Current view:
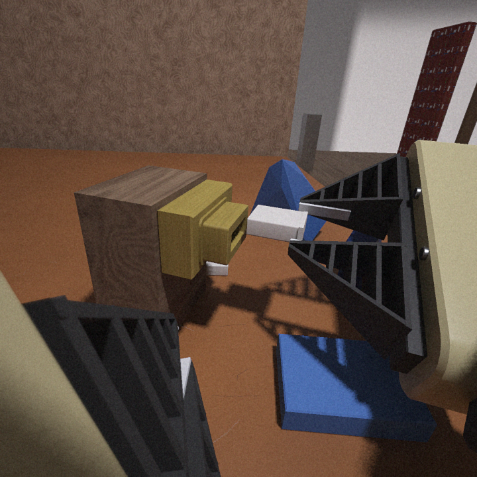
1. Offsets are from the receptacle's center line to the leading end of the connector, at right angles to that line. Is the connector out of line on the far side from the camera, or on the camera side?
On the far side from the camera, 10.7 mm.
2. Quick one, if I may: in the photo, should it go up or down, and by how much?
Down, 8.0 mm
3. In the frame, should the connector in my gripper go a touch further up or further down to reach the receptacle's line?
down
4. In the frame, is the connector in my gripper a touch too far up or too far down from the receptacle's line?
up
